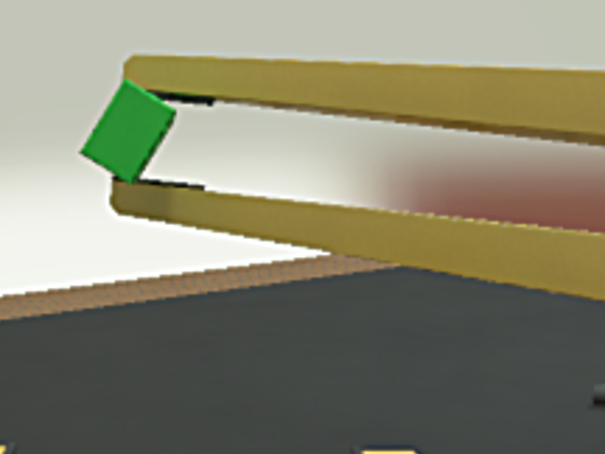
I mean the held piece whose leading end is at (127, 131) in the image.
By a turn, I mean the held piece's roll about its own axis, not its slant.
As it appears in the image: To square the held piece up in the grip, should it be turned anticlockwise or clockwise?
Anticlockwise

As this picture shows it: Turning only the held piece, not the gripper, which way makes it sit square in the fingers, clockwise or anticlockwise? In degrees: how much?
Anticlockwise, 25 deg

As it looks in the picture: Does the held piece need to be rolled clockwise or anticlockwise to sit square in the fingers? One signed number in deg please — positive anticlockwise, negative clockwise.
25

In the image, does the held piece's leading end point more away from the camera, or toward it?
Toward

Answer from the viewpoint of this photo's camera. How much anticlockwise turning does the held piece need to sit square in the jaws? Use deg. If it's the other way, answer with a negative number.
25
